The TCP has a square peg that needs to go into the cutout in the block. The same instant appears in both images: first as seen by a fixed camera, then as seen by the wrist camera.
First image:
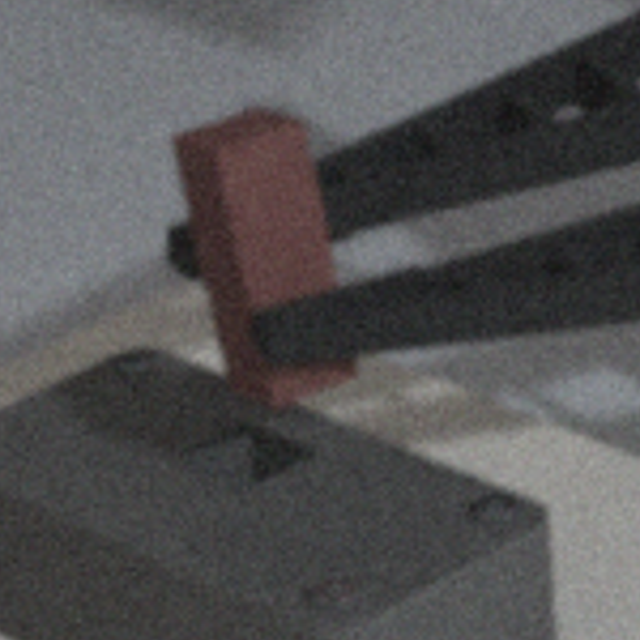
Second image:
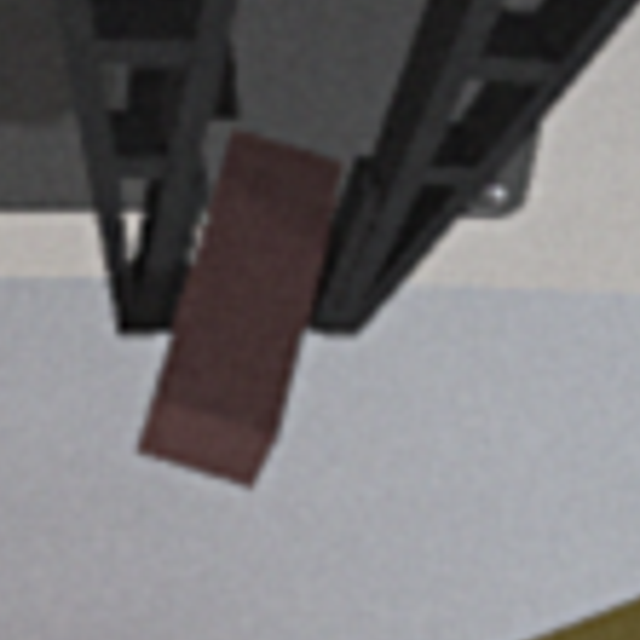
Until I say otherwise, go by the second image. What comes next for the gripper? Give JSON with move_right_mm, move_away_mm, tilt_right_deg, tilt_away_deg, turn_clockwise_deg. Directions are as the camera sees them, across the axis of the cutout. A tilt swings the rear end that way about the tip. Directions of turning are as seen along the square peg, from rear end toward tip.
{"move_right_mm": -10.8, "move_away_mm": 0.5, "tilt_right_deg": 11, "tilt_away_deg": -1, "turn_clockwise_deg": -13}
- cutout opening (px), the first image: (243, 456)
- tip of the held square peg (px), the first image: (293, 383)
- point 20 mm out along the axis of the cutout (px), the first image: (227, 302)
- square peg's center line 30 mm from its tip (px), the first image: (237, 135)
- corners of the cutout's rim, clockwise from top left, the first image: (166, 461), (246, 421), (320, 451), (240, 492)
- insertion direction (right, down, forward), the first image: [0.05, 0.88, 0.48]
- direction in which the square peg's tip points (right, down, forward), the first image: [0.18, 0.92, 0.36]
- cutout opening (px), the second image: (176, 80)
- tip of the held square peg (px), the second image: (276, 178)
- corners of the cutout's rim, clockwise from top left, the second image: (108, 39), (233, 37), (239, 121), (123, 121)
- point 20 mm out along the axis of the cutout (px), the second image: (164, 229)
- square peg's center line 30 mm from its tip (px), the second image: (205, 438)
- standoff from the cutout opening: 13 mm
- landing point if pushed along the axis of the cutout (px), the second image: (277, 83)
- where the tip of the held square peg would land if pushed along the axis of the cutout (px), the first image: (303, 484)
